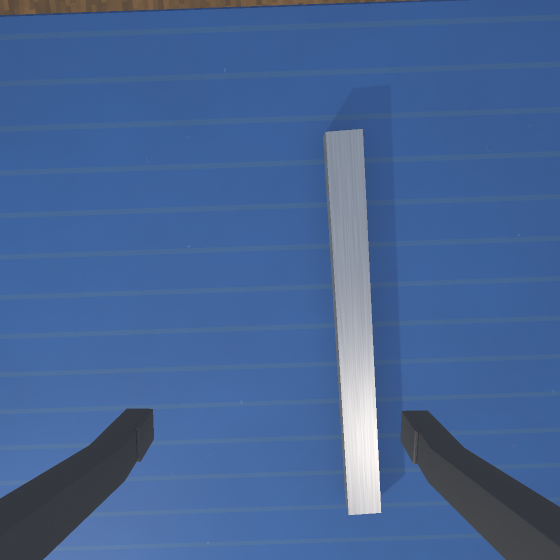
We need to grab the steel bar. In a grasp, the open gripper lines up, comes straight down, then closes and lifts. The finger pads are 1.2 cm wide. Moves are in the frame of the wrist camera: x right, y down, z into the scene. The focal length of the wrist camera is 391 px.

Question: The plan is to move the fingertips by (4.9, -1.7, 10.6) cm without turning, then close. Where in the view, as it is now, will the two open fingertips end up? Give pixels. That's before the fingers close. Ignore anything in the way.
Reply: (286, 335) and (426, 336)

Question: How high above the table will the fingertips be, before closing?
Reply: 0.9 cm

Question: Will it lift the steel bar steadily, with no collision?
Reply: Yes

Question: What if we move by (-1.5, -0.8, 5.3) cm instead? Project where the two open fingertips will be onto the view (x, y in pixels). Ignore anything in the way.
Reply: (159, 368) and (337, 370)

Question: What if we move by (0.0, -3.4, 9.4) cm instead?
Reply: (204, 309) and (352, 310)

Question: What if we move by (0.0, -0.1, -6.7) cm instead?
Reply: (36, 551) and (512, 554)

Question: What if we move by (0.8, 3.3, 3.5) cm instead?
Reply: (198, 469) and (395, 470)
